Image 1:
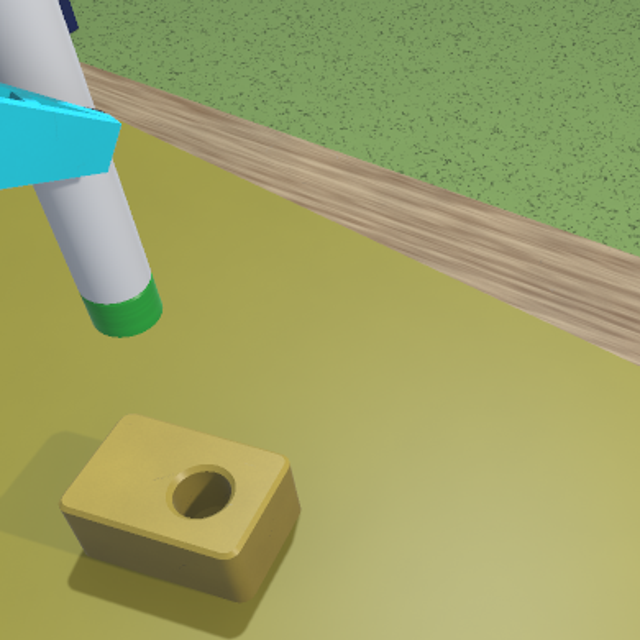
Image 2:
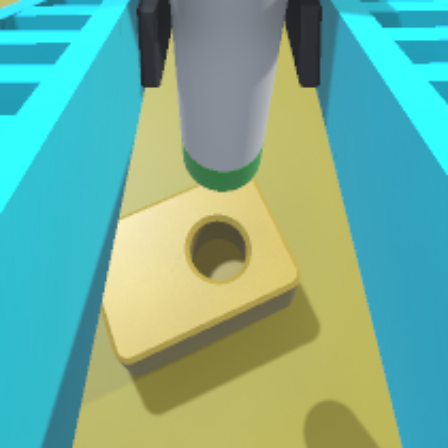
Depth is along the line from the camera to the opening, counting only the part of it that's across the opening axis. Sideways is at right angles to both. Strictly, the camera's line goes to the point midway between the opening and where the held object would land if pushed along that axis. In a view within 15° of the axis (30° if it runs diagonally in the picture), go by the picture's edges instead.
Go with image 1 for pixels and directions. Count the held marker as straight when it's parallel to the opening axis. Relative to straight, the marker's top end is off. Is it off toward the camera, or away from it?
toward
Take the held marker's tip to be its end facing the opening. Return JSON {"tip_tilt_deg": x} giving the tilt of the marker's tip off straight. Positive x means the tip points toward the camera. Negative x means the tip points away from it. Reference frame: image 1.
{"tip_tilt_deg": -2}
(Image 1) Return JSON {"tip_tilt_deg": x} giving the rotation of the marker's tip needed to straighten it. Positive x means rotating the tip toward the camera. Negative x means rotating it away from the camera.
{"tip_tilt_deg": 2}
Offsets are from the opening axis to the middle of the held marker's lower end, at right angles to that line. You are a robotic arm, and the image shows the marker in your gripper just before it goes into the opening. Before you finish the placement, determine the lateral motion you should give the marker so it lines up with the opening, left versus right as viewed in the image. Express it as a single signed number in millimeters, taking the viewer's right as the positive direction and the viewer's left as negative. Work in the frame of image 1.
+1.4 mm
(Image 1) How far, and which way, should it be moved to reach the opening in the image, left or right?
1.4 mm right
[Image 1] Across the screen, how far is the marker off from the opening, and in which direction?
1.4 mm to the left
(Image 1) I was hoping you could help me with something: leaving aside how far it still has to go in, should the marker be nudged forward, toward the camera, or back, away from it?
back
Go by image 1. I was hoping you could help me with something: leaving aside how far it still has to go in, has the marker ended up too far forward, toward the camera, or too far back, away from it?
forward
